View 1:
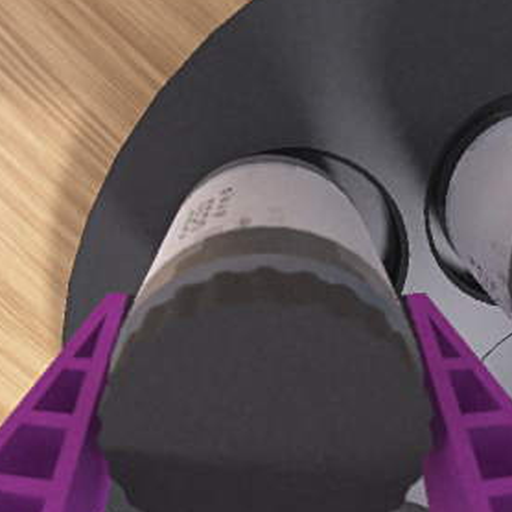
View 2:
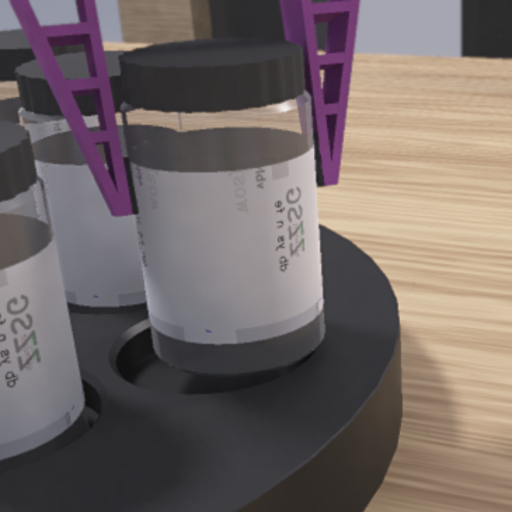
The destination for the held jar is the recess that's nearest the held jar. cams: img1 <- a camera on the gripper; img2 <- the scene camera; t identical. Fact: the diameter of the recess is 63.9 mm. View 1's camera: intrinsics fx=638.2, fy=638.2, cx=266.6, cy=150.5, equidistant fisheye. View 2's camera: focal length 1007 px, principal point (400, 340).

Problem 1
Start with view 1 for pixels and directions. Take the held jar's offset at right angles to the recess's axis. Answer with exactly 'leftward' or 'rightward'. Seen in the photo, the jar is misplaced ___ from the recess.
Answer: leftward
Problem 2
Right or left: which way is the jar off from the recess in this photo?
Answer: It's off to the left.
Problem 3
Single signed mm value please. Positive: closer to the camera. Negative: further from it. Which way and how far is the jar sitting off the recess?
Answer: 6
